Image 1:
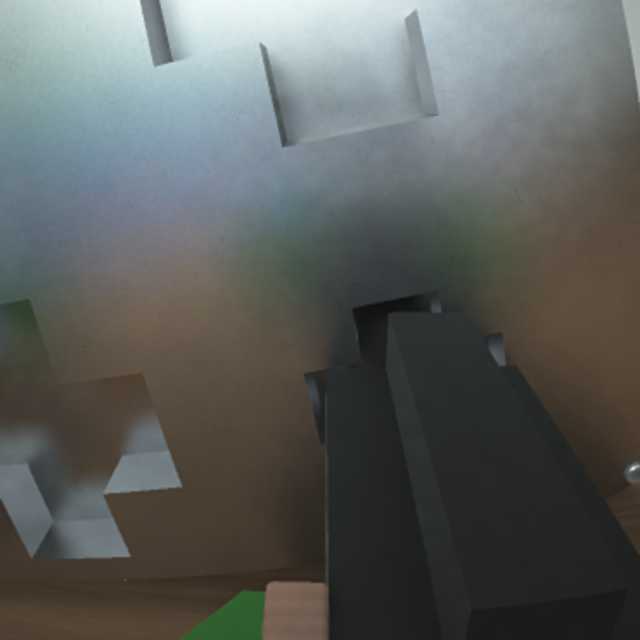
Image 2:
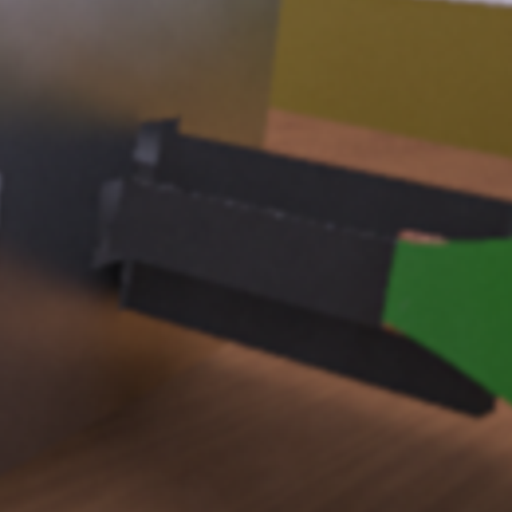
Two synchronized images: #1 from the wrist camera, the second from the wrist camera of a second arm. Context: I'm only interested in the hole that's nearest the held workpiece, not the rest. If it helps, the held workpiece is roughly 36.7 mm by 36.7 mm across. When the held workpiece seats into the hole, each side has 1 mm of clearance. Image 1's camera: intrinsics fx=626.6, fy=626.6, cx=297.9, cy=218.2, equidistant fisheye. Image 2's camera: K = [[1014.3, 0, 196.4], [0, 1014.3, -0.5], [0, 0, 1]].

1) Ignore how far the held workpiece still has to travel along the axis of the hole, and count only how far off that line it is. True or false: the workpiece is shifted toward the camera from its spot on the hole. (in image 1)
False
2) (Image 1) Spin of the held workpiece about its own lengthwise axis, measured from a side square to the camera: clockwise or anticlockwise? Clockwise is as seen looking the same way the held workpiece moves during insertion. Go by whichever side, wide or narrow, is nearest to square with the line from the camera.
Clockwise
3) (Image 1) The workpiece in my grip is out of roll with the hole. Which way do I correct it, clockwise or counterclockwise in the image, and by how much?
Counterclockwise, by 12°.
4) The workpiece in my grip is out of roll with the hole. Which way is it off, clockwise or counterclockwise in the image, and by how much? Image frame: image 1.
Clockwise, by 12°.
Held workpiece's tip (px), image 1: [420, 401]
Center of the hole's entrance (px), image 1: [410, 390]
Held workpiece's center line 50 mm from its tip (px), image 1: [474, 584]
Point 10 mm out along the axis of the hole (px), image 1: [417, 416]
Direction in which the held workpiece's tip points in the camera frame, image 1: [0.03, -0.20, 0.98]
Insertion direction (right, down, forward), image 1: [0.03, -0.20, 0.98]
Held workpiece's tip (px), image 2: [160, 220]
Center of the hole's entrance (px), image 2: [150, 211]
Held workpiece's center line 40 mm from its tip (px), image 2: [339, 265]
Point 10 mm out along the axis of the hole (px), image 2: [192, 221]
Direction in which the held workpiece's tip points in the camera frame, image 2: [-0.87, -0.11, 0.49]
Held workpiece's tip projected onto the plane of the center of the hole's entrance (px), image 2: [153, 218]
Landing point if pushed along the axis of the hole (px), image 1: [419, 397]
